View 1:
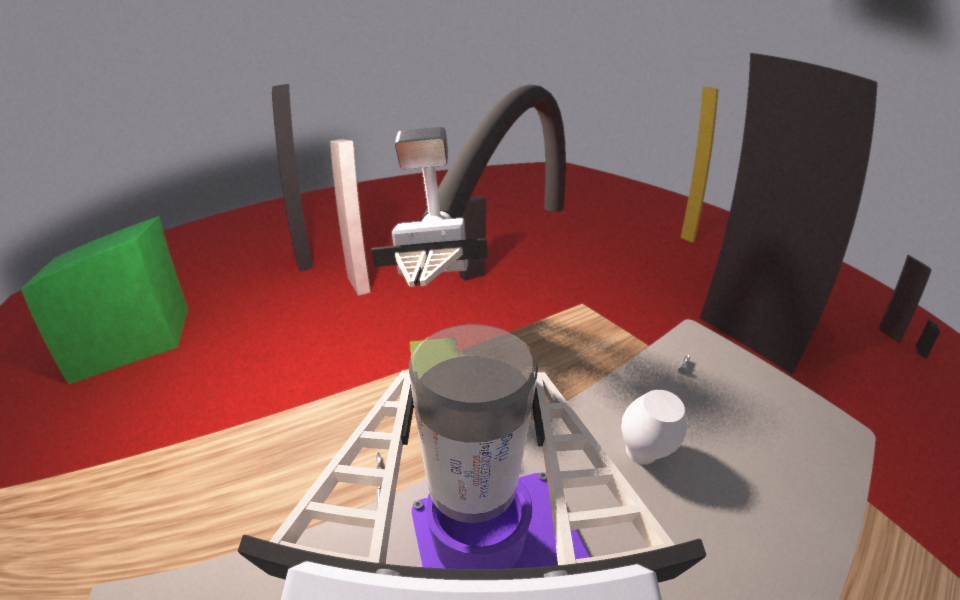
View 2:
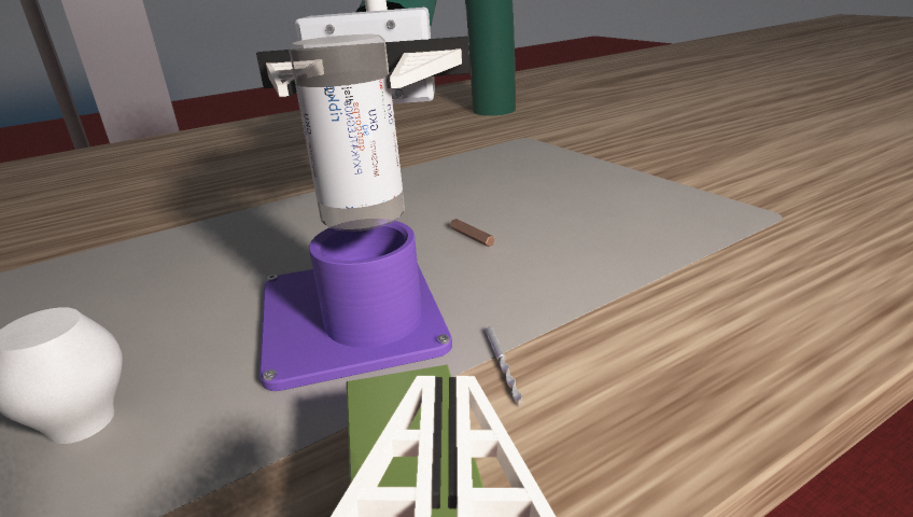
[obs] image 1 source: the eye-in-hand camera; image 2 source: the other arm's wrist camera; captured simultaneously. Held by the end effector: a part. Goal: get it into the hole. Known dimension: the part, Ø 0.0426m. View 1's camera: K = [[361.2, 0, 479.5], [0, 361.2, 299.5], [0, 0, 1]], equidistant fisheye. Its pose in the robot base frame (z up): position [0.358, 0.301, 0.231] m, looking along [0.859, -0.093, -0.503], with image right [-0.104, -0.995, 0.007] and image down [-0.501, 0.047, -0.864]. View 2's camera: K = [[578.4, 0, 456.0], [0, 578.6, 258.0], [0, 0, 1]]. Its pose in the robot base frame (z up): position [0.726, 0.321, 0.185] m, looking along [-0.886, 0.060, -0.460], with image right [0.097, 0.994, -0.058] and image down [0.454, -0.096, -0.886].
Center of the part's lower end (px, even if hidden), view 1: [472, 486]
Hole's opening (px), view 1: [479, 506]
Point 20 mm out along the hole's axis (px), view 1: [479, 488]
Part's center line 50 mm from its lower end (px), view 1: [472, 425]
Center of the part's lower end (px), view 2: [363, 216]
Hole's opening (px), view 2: [362, 239]
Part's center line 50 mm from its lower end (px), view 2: [348, 117]
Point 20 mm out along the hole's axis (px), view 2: [356, 204]
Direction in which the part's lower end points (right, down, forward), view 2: [0.07, 0.90, 0.44]
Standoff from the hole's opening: 14.9 mm
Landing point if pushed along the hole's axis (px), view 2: [367, 242]
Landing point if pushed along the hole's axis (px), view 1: [472, 499]
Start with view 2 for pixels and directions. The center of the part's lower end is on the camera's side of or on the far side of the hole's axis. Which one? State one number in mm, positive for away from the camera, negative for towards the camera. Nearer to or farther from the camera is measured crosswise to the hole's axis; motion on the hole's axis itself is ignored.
-4.8
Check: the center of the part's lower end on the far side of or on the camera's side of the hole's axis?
Camera's side
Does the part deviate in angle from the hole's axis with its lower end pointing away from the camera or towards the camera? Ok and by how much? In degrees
Towards, 2°
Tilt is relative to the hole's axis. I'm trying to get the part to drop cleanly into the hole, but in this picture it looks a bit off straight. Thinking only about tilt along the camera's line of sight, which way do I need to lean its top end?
Toward the camera
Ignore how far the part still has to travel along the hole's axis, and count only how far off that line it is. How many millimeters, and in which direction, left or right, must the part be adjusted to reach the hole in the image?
2.4 mm, left
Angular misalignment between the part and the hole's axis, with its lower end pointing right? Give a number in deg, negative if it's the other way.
0
